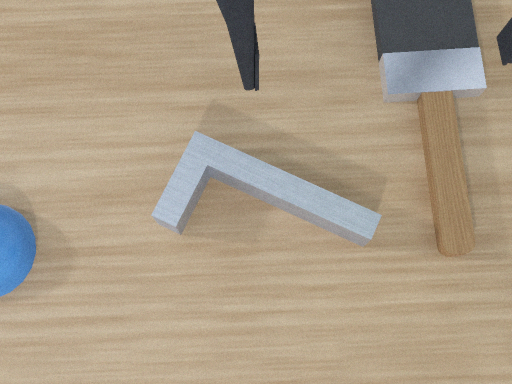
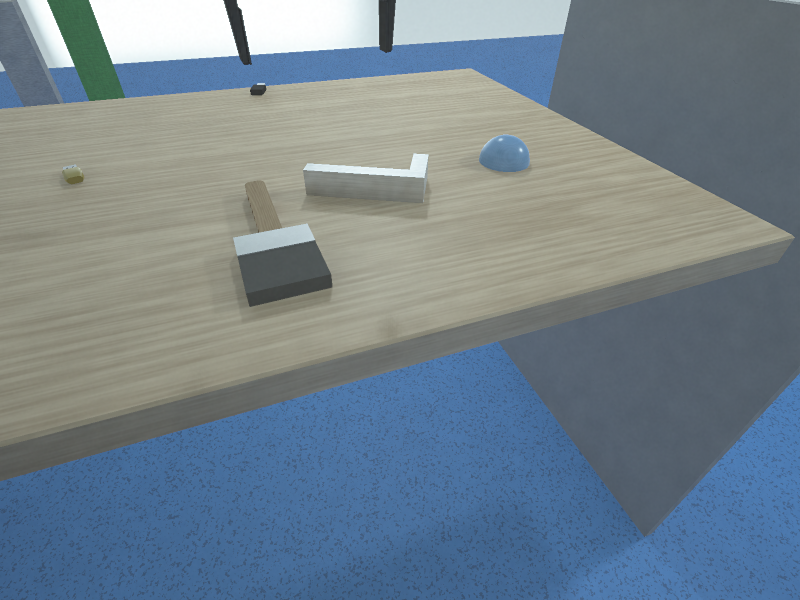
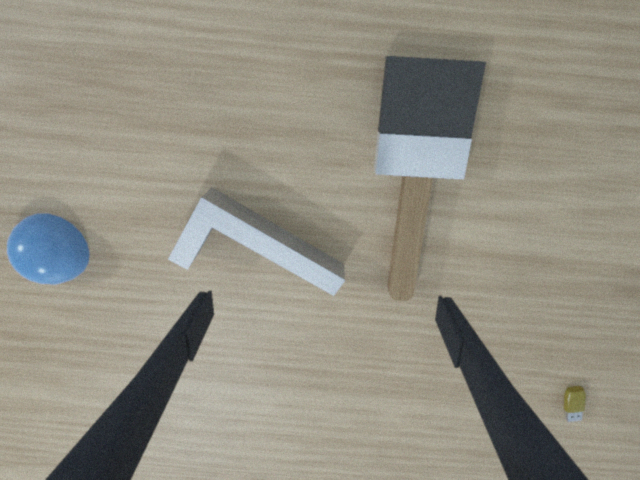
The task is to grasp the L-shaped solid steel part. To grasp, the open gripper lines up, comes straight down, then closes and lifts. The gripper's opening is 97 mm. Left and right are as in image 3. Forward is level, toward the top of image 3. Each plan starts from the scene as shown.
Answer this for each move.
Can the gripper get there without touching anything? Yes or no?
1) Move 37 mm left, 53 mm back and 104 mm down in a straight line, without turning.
Yes
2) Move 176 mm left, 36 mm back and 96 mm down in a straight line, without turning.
Yes
